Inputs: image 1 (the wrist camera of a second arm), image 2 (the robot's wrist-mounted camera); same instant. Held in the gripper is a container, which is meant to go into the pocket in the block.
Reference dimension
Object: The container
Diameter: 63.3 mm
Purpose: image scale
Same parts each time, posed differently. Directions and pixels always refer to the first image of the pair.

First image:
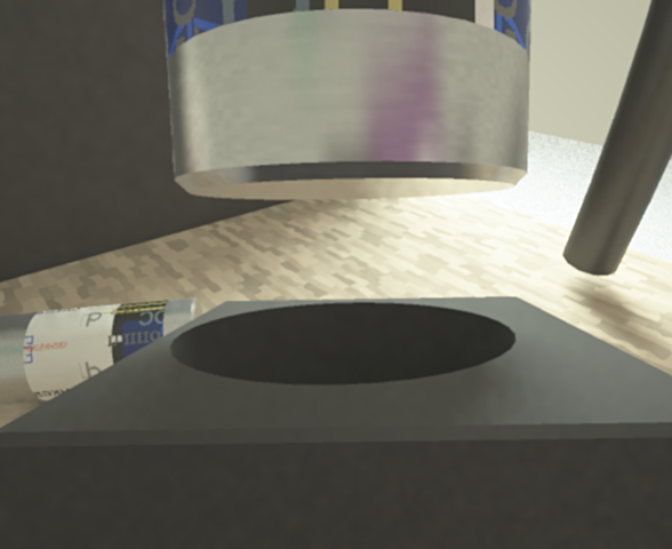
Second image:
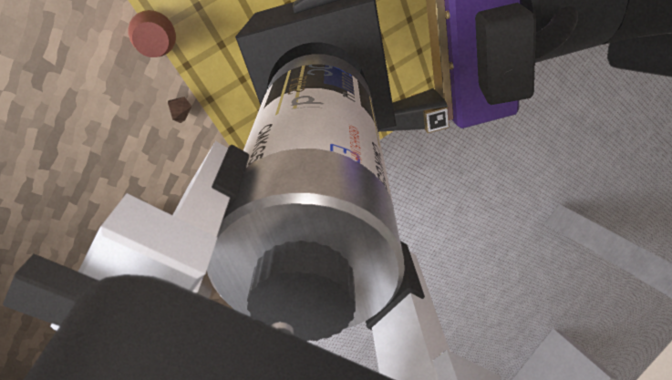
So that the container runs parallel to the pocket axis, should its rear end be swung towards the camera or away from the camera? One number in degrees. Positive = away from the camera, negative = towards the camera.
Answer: 0
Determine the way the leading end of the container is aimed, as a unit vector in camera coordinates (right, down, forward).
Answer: [0.02, 0.99, 0.11]
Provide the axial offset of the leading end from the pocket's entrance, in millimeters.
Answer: 27.3

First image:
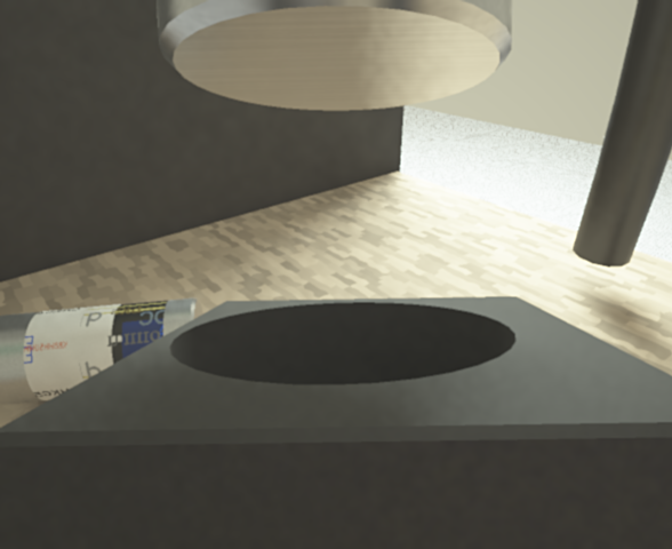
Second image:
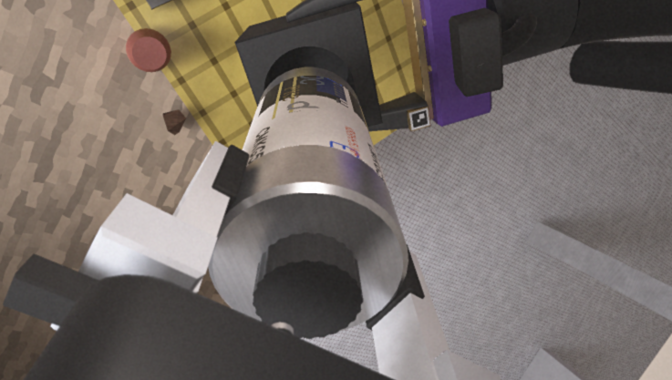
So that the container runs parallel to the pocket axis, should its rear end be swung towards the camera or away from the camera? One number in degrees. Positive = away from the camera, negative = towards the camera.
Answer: 0
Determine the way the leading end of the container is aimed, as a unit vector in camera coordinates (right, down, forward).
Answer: [0.02, 0.99, 0.11]
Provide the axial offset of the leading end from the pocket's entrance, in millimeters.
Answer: 49.7

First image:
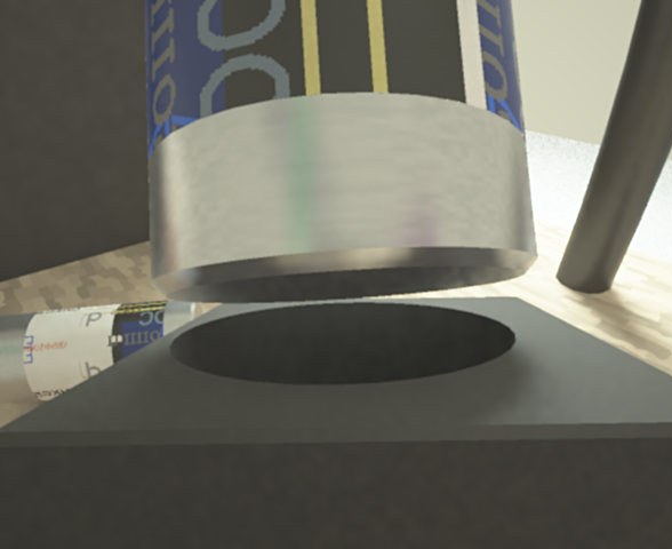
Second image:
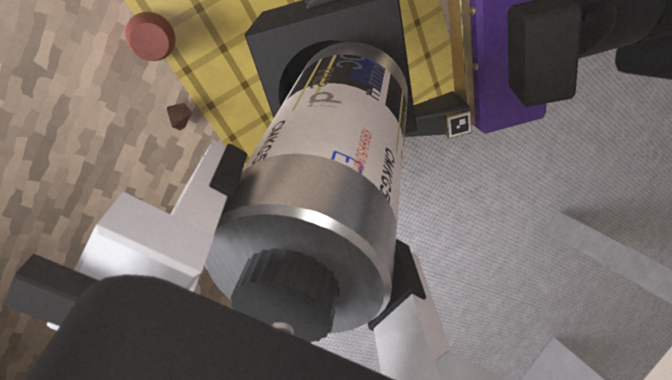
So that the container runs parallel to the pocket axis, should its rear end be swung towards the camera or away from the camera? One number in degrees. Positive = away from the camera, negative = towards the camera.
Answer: -12
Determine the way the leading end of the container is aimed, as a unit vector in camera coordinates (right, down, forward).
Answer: [0.07, 0.99, -0.11]
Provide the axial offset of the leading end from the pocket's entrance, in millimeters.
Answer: 9.9

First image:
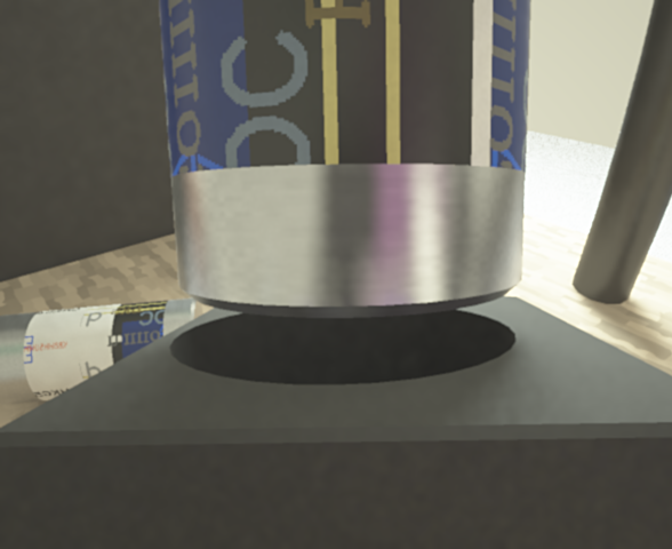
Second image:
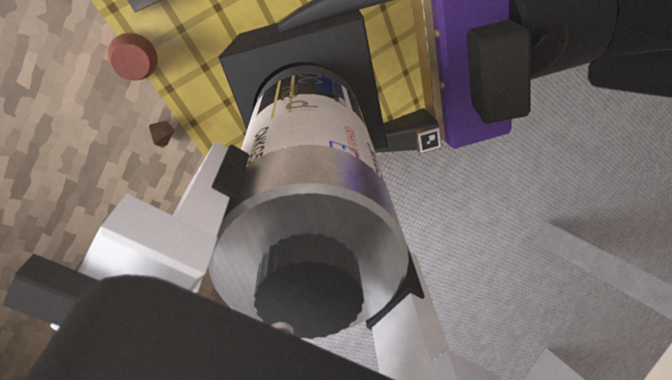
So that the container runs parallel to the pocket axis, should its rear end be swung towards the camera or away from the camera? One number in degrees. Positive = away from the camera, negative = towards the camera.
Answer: 2
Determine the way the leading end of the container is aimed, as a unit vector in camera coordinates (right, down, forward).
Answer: [0.01, 0.99, 0.14]
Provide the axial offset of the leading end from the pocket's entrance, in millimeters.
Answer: 9.7

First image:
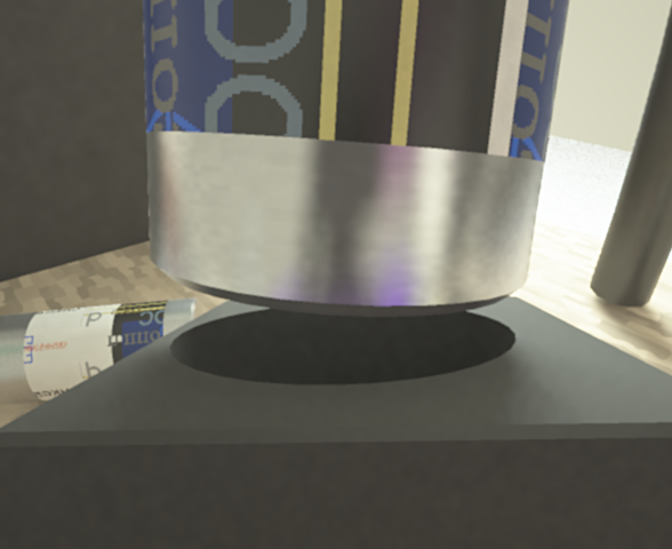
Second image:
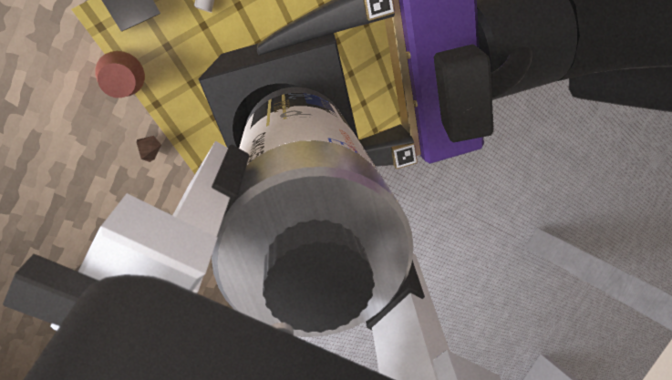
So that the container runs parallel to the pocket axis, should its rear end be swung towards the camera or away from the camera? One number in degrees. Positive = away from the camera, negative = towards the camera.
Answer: 7
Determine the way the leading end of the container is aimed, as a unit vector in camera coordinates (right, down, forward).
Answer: [-0.07, 0.97, 0.22]
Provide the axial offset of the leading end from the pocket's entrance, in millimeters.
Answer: 13.9

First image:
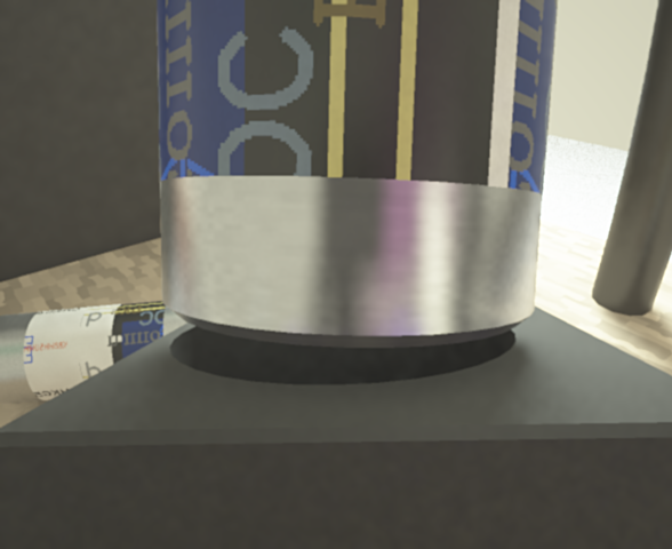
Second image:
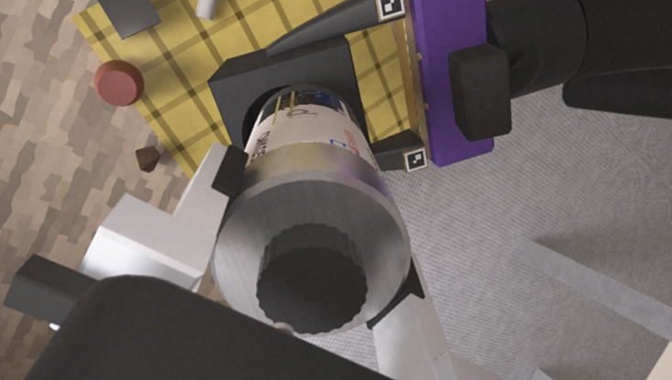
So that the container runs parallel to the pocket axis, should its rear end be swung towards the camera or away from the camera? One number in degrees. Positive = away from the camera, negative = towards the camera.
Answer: 0
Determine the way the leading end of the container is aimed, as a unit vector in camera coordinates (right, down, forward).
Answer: [-0.03, 0.99, 0.12]
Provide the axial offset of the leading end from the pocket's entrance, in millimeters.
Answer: 6.8
